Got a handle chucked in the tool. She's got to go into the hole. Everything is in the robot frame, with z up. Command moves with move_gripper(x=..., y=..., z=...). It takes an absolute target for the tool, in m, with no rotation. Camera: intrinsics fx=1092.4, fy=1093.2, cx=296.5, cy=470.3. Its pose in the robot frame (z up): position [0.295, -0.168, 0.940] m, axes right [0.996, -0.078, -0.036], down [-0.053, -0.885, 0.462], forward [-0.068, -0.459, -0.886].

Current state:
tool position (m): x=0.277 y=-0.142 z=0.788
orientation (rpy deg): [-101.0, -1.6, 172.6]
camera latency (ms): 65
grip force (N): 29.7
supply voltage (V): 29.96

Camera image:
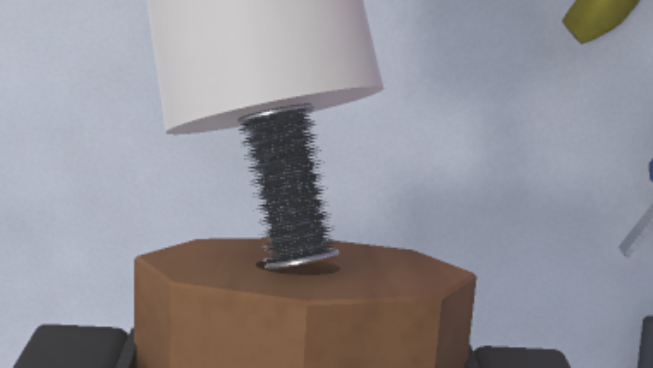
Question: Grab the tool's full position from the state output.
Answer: x=0.277 y=-0.142 z=0.788
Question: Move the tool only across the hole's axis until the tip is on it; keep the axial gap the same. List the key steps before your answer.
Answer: Now at x=0.277 y=-0.142 z=0.788
Move by x=-0.001 y=0.000 z=-0.005
x: 0.277 - 0.001 = 0.276
y: -0.142 + 0.000 = -0.142
z: 0.788 - 0.005 = 0.783
Answer: move_gripper(x=0.276, y=-0.142, z=0.783)
